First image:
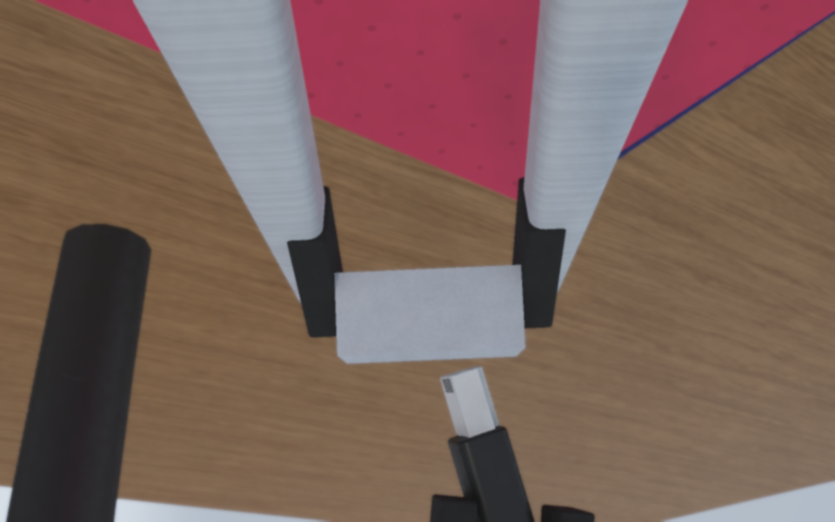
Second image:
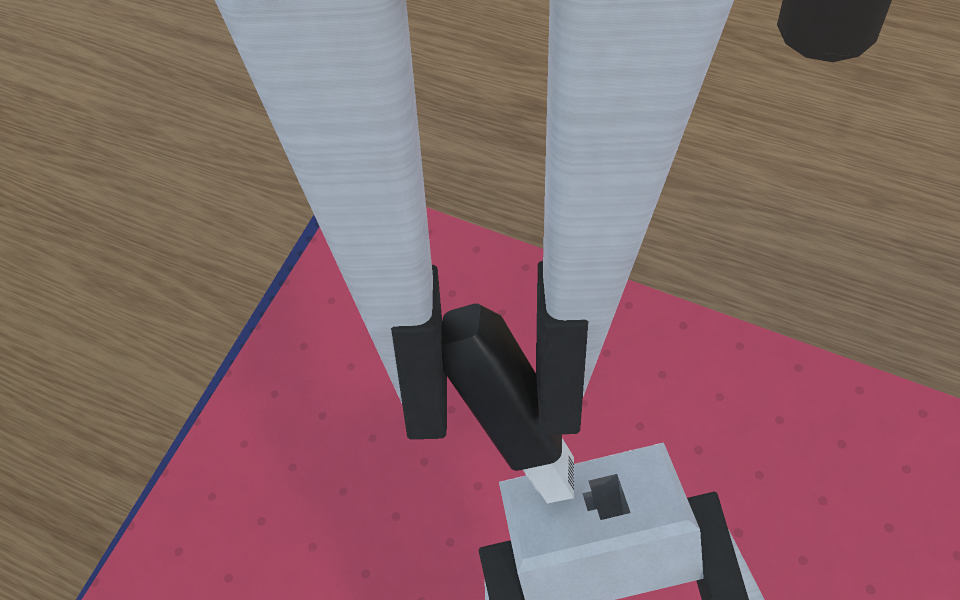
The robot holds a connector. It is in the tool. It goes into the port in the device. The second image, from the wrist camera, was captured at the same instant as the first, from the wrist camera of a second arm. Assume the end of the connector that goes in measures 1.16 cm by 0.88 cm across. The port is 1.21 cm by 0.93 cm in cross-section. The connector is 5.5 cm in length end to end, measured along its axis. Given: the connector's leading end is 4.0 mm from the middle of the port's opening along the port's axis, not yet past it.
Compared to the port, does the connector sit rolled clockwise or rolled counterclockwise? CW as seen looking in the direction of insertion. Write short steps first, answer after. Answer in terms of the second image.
Across its tip, its midline runs from [543, 484] to [578, 476]
Matched to the port, that would run from [544, 487] to [578, 473]
So it's rolled about 14° clockwise
=> clockwise
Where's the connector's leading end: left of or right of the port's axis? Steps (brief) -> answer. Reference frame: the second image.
Tip at [561, 480], port at [609, 496]
Gap along the axis ≈ 4.0 mm
Pushed straight in, it lands at [563, 491]
Its miss has a component of 44.0 px left
Scale that way ≈ 4.27 px/mm
Offset = 44.0 / 4.27 = 10.3 mm
=> left
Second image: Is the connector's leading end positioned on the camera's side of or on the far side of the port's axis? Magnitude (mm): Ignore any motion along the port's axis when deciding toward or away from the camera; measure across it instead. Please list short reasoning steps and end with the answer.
The second image: tip at [561, 480], port at [609, 496]
The first image: tip at [457, 372], port at [416, 358]
Let g be the gap along the axis, d the offset away from the second image's camera, and s the offset to the right in the second image
s ≈ -10.3 mm
In the second image it looks 5.1 mm out along the axis: 0.64 g + 0.77 d + 0.03 s = 5.1
In the first image it looks 3.8 mm out along the axis: 1.0 g - 0.04 d = 3.8
Solving: g = 3.9 mm, d = 3.7 mm
=> far side, 3.7 mm
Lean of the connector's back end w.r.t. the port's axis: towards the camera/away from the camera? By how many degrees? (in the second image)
towards, 2°
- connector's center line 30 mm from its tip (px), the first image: [494, 493]
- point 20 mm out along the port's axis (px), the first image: [419, 443]
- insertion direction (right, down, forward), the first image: [-0.04, -1.00, 0.08]
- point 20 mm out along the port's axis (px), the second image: [599, 437]
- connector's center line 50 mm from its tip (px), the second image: [471, 340]
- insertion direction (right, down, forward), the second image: [0.19, 0.77, 0.61]
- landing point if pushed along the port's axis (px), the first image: [457, 356]
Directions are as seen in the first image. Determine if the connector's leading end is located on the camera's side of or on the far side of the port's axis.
far side
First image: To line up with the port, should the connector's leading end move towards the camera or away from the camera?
towards
